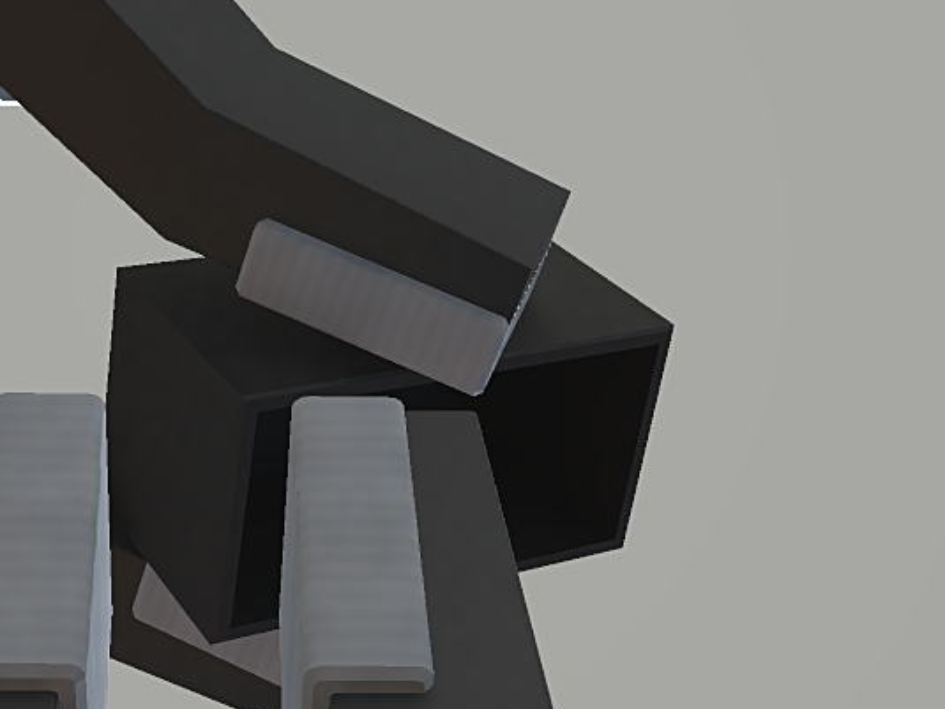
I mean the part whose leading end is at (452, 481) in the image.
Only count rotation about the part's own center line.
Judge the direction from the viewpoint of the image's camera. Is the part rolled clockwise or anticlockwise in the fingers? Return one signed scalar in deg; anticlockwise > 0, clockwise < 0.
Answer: 7.5

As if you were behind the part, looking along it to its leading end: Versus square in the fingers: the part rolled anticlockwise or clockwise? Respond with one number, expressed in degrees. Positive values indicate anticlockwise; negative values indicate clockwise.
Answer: -7.5

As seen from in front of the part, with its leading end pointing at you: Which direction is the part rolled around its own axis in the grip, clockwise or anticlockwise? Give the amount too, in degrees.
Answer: Anticlockwise, 7.5 degrees
